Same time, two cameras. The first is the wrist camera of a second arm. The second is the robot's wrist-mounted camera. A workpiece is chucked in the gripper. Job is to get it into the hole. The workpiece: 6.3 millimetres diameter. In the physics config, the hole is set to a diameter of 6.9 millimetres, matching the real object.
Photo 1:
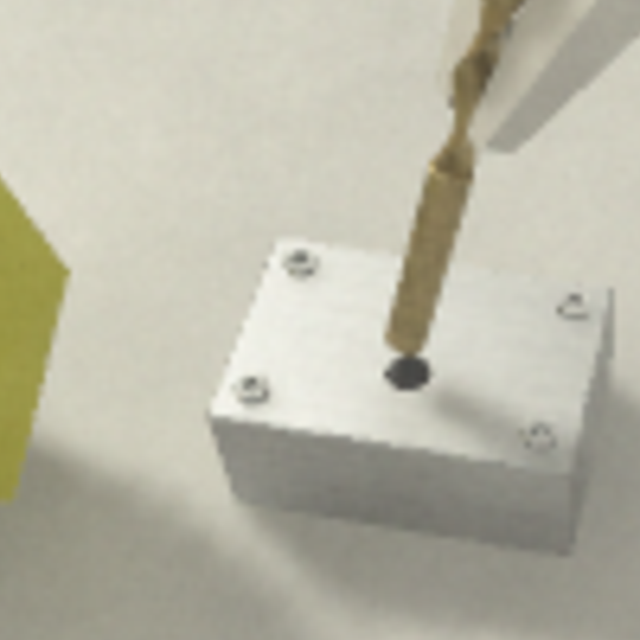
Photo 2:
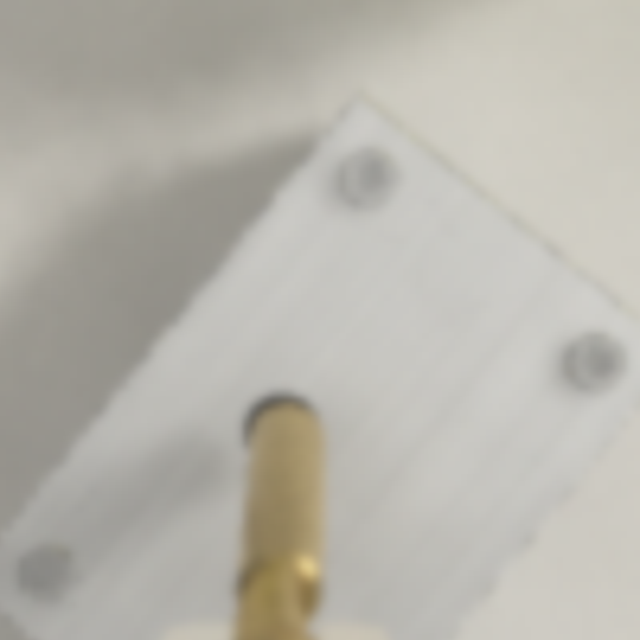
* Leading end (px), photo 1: [404, 343]
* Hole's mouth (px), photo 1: [408, 373]
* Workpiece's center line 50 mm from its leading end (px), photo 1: [480, 65]
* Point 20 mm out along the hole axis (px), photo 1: [395, 286]
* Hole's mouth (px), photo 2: [282, 432]
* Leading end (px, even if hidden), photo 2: [288, 437]
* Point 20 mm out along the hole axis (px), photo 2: [279, 438]
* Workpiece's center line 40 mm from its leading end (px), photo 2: [277, 630]
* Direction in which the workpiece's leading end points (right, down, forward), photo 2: [0.00, -0.29, 0.96]
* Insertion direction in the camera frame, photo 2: [-0.01, 0.00, 1.00]
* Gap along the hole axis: 6 mm
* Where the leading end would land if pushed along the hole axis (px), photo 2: [289, 435]
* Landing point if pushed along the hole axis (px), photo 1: [408, 369]
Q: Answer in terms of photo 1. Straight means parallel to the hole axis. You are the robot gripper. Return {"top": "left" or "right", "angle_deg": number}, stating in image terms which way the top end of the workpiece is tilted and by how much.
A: {"top": "right", "angle_deg": 17}
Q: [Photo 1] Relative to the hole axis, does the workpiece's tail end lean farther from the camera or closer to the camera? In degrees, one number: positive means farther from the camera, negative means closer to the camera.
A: 5
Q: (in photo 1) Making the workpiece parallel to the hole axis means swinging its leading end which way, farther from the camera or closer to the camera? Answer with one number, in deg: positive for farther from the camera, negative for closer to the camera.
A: 5
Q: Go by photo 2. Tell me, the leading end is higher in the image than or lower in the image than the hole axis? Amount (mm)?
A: 0 mm
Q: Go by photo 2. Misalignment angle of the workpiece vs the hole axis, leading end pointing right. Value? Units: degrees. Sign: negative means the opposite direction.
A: 1
